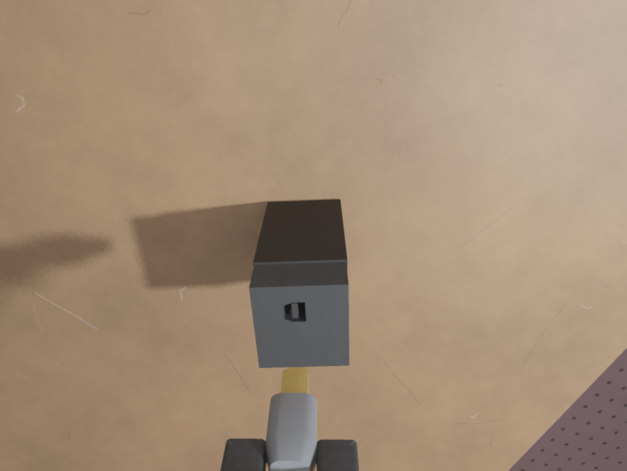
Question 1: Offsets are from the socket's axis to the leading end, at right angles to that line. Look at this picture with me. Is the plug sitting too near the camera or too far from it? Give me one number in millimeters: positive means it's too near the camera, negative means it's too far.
+1.7 mm
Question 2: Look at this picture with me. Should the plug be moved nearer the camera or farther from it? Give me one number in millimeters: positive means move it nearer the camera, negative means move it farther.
-1.7 mm
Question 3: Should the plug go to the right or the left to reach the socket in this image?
The left
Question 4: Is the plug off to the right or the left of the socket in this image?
The right
